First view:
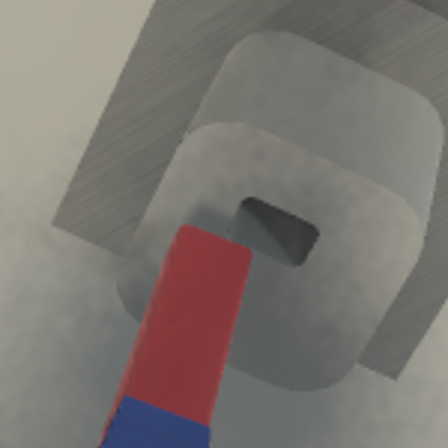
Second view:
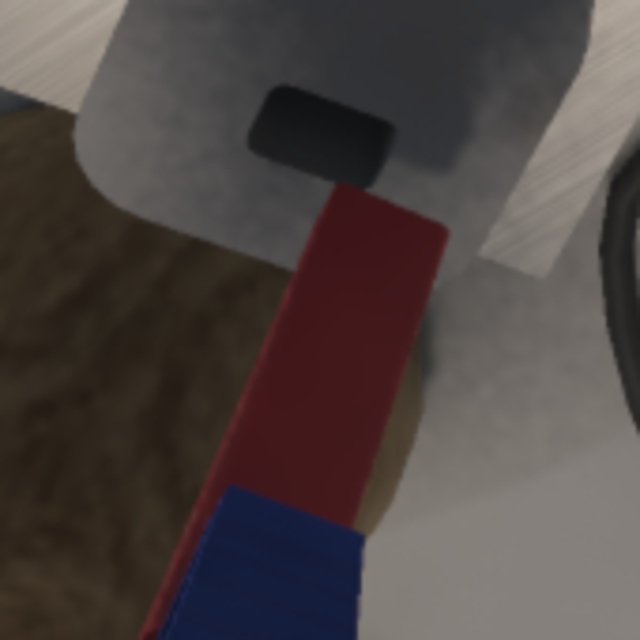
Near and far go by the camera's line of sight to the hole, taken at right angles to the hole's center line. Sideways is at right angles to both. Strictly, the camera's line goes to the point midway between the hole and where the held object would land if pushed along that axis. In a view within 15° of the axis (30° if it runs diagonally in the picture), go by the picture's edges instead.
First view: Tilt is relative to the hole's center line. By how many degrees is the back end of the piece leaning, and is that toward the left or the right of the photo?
5°, toward the right.
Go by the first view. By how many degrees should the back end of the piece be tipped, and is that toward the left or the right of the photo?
5°, toward the left.
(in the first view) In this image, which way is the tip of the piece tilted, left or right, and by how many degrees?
Left, 5 degrees
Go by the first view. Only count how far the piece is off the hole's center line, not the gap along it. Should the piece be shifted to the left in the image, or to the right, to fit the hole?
It should be shifted to the right.
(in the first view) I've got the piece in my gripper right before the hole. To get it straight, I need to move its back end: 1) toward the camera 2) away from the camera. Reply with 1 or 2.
2
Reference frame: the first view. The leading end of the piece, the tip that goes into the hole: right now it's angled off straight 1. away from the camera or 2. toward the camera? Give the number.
1
